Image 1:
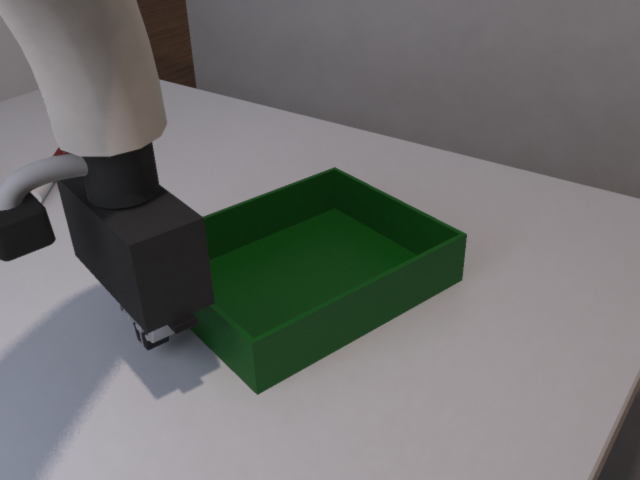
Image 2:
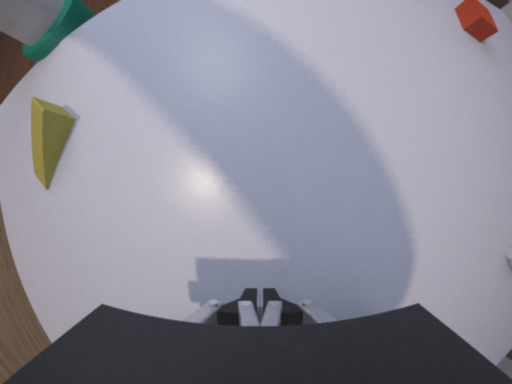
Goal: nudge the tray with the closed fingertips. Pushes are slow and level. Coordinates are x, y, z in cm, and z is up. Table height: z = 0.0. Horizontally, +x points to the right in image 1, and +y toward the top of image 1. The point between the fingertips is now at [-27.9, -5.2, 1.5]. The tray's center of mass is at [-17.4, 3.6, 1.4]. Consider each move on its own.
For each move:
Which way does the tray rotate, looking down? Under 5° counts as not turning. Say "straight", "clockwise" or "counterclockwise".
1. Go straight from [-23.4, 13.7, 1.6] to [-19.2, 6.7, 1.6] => straight
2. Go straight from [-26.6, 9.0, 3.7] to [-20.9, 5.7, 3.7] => straight
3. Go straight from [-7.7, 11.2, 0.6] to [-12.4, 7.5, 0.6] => straight
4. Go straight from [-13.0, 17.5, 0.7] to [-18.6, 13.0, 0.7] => counterclockwise
